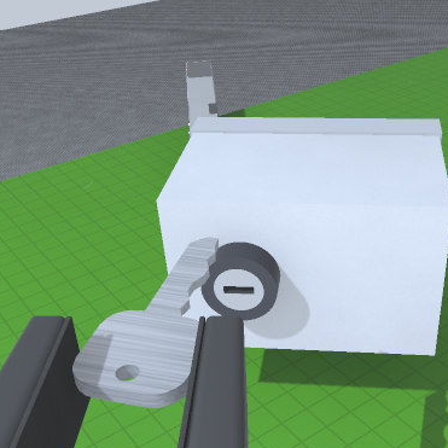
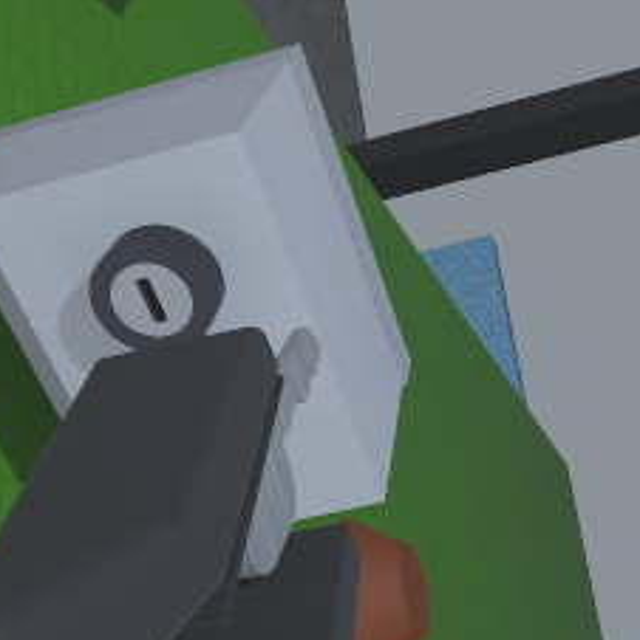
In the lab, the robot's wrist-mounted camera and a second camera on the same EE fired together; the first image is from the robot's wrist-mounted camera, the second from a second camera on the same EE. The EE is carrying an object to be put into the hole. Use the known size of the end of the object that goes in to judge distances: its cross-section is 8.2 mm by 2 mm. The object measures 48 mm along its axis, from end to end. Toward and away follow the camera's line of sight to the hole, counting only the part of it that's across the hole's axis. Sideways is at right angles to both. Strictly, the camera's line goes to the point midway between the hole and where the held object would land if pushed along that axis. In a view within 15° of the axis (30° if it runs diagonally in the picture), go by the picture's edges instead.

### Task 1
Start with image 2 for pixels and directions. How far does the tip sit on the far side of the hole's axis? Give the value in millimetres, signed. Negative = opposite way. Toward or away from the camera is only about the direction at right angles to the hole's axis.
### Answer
-22.6

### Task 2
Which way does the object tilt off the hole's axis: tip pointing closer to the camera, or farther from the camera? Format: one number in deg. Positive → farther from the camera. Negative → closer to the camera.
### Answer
5.3

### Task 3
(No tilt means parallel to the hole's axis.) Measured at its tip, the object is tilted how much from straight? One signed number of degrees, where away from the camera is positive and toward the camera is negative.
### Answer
+5.3°
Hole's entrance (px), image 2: (151, 300)
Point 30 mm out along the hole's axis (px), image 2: (94, 389)
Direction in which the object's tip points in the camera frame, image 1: [0.23, -0.57, 0.79]
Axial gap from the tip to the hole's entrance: 29.6 mm
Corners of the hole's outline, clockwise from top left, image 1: (223, 285), (253, 287), (254, 294), (223, 293)
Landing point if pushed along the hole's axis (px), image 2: (339, 262)
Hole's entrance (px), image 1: (238, 290)

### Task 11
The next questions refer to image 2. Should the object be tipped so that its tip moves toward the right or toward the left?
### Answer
Its tip should move toward the left.

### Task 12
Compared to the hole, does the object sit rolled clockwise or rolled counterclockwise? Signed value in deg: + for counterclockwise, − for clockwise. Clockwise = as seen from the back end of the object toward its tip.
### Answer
-1.7
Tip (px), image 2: (312, 346)
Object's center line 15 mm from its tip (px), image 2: (290, 388)
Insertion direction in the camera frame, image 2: [0.03, -0.50, 0.87]
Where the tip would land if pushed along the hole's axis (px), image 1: (235, 180)
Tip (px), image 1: (213, 241)
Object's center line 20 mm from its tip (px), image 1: (180, 295)
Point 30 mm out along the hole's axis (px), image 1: (219, 360)
